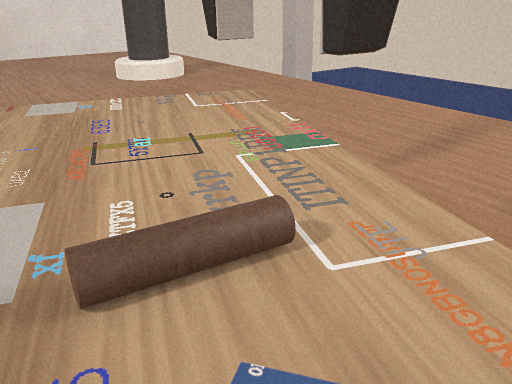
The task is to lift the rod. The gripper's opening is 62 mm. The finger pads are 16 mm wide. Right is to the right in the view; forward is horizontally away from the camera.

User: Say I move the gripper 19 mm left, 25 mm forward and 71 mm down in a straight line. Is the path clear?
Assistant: No.
